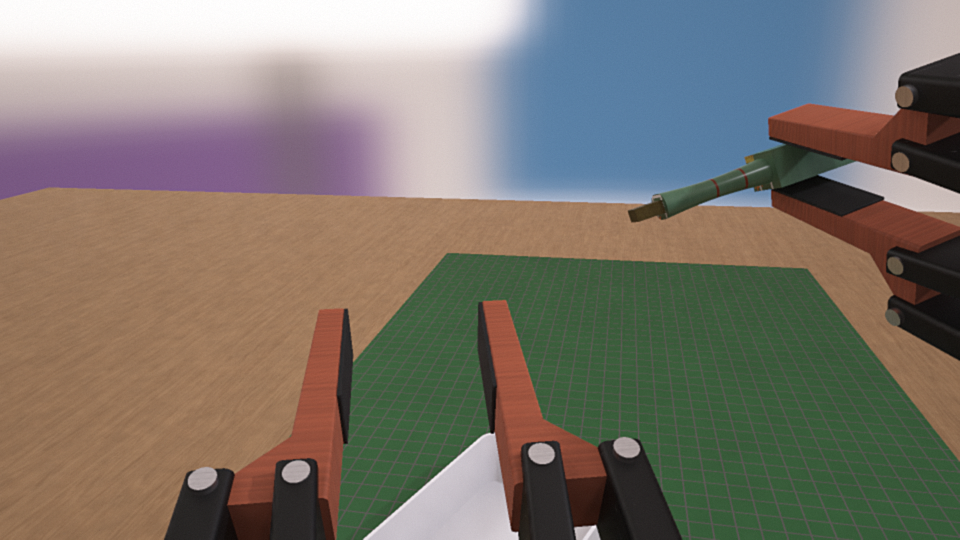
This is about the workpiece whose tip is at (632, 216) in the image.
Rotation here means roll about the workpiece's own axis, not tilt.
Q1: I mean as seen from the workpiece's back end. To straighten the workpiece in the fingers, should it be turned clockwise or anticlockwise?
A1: Anticlockwise
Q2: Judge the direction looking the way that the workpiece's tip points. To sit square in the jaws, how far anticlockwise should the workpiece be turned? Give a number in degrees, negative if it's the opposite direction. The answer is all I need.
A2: 23
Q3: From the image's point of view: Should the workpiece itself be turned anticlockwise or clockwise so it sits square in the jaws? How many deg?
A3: Clockwise, 23°
